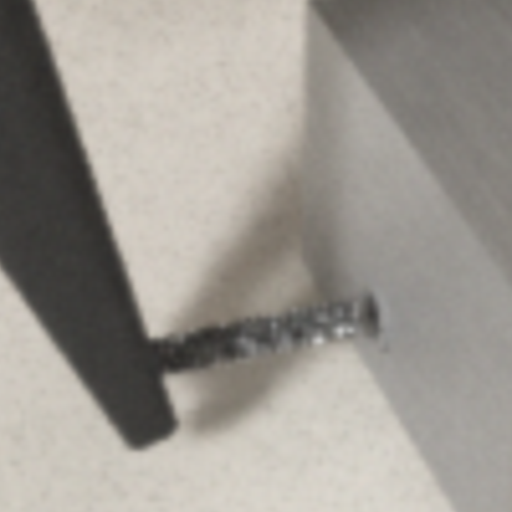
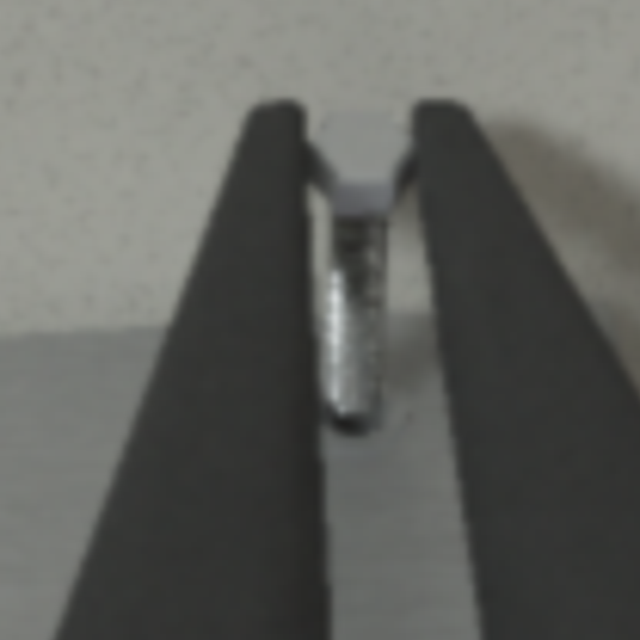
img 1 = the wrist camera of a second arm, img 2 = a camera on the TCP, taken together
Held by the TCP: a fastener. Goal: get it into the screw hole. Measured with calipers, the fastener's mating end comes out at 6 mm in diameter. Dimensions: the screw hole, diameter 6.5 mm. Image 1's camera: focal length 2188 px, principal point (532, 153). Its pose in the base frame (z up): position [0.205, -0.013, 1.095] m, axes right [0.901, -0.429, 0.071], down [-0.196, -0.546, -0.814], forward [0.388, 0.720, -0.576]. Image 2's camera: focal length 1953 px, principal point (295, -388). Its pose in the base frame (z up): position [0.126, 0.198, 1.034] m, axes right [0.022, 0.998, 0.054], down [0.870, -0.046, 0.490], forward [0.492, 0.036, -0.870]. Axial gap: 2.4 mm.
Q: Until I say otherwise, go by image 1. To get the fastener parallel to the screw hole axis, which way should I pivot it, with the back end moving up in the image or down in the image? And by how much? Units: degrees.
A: Down, 2°
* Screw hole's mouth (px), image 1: (369, 314)
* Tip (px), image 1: (353, 317)
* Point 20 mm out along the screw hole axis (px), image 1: (234, 346)
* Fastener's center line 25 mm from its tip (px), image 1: (181, 352)
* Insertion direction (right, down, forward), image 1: [0.90, -0.20, 0.39]
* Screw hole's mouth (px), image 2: (354, 403)
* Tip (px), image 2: (354, 389)
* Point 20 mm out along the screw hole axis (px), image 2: (352, 269)
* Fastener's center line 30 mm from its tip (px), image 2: (360, 185)
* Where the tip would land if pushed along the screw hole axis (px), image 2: (354, 404)
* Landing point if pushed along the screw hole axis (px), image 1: (369, 313)
